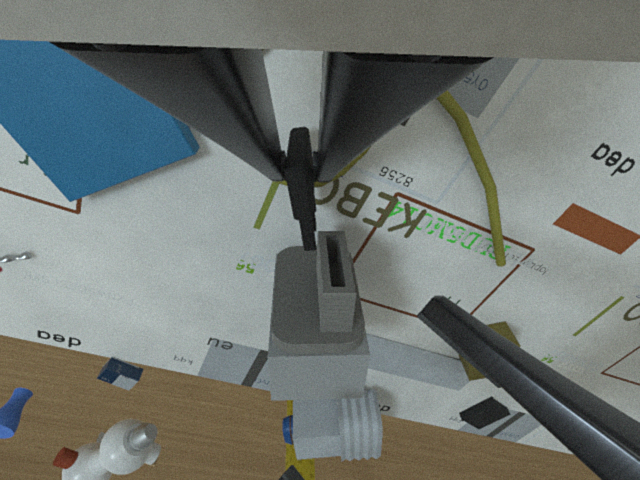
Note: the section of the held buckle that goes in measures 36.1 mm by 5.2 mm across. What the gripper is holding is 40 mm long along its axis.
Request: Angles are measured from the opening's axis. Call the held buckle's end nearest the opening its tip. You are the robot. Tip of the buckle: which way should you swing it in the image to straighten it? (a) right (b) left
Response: b
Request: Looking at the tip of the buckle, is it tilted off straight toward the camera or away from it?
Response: Away
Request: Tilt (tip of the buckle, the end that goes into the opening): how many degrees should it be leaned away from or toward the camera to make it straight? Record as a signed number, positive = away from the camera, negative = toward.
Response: -3°
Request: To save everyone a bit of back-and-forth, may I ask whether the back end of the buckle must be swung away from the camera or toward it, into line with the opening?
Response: Away
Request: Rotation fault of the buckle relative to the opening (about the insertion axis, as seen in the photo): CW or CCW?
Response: CW
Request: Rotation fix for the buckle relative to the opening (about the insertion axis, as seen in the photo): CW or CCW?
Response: CCW
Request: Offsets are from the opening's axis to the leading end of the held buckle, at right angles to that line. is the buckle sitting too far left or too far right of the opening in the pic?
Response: too far left
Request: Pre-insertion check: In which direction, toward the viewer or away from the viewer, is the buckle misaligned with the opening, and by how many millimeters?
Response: Away from the viewer, 10.7 mm
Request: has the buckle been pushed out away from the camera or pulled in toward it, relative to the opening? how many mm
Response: pushed out away from the camera, 10.7 mm
